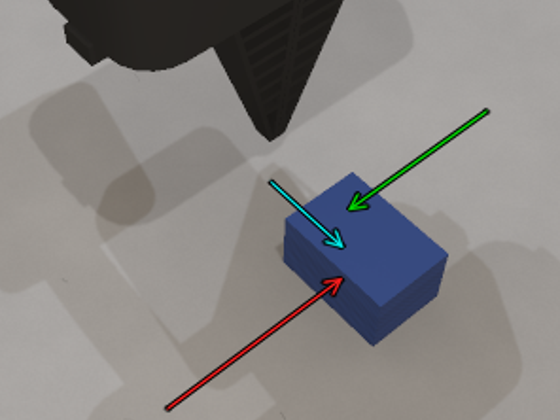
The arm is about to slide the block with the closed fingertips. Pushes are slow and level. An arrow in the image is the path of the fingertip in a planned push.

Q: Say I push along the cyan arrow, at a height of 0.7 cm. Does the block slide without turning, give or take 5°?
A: Yes.
